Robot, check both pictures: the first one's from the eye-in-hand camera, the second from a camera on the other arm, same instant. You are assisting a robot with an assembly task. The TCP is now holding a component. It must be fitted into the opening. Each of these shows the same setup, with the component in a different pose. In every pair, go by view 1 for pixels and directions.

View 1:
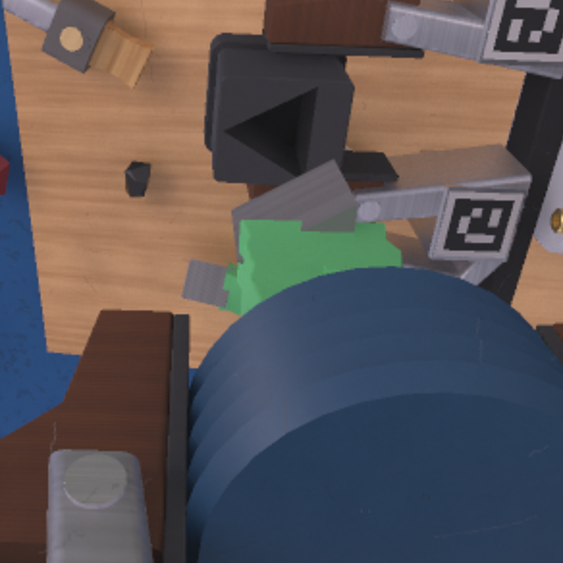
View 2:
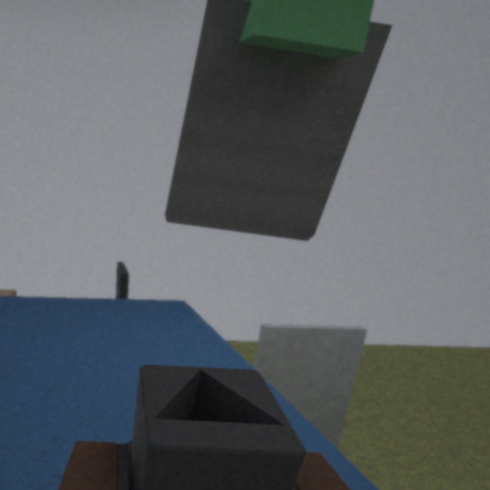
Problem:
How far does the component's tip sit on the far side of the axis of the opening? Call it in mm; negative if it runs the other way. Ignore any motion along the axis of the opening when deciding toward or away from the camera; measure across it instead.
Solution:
2
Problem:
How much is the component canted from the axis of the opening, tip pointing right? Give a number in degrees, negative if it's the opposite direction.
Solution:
-2
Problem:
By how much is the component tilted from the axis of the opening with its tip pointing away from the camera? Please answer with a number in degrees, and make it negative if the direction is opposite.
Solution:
5
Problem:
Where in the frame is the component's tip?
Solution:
(295, 209)
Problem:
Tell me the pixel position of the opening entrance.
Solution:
(281, 134)
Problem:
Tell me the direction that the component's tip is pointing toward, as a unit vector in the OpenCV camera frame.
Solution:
[0.04, -0.41, 0.91]
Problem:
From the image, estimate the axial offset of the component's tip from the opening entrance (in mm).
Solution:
26 mm

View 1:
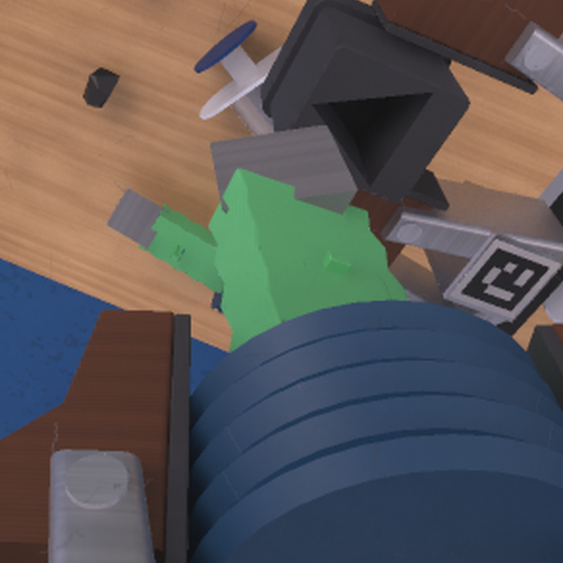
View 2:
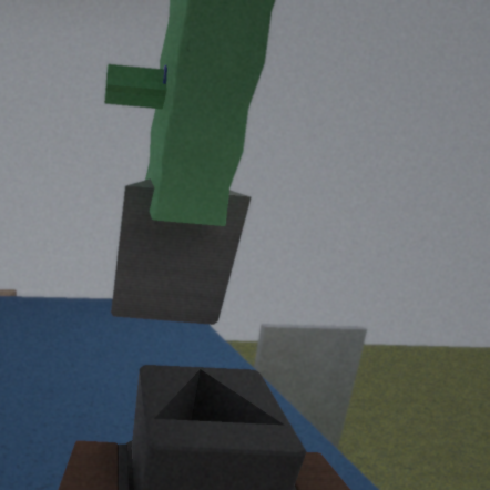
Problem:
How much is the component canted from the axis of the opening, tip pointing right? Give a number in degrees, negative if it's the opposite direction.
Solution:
-5
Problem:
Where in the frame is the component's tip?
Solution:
(269, 161)
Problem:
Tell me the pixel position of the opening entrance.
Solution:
(371, 129)
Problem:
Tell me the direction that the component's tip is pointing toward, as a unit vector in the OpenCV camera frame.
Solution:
[-0.03, -0.56, 0.83]
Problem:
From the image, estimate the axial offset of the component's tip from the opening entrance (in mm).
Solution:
9 mm
